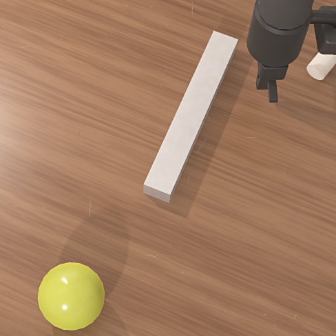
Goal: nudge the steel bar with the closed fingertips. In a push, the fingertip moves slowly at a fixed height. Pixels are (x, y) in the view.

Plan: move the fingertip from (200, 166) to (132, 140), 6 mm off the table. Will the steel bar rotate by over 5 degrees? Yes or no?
Yes
